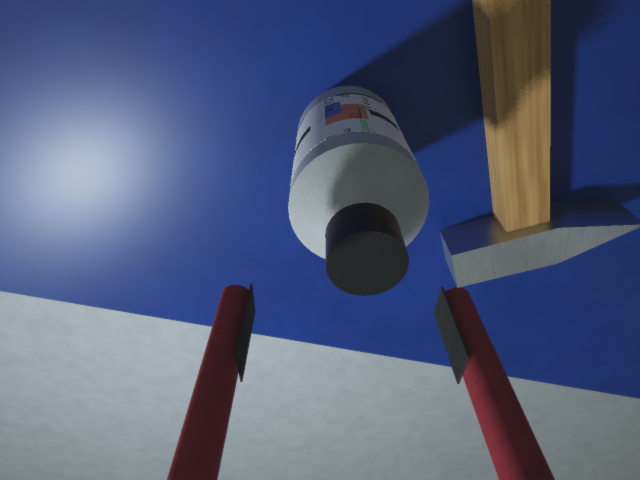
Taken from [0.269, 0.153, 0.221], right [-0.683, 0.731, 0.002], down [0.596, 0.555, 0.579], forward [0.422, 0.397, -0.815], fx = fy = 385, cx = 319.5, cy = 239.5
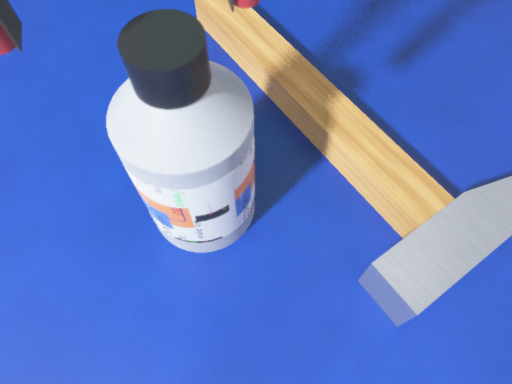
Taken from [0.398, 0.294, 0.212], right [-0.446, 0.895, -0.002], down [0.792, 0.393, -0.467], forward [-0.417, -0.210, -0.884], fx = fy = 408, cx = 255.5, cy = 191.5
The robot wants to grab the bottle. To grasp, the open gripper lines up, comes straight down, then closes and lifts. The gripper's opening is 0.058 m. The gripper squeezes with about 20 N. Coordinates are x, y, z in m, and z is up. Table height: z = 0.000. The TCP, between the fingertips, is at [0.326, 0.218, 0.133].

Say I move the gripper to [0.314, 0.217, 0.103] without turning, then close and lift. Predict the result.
It's held firmly, and lifts cleanly.

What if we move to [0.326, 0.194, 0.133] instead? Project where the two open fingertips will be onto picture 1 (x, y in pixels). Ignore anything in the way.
[189, 257] and [387, 260]

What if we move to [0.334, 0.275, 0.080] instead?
[352, 289] and [469, 290]

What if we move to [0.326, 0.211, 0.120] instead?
[242, 261] and [415, 264]

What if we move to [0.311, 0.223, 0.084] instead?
[304, 201] and [446, 203]
